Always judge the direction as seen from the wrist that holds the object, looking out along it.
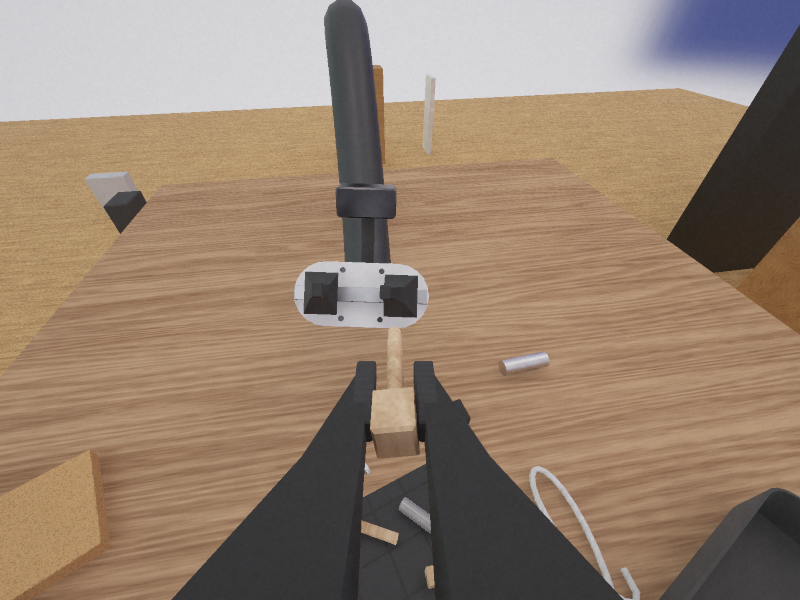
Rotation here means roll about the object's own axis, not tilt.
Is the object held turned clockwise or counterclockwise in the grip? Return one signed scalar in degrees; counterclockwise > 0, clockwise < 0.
7
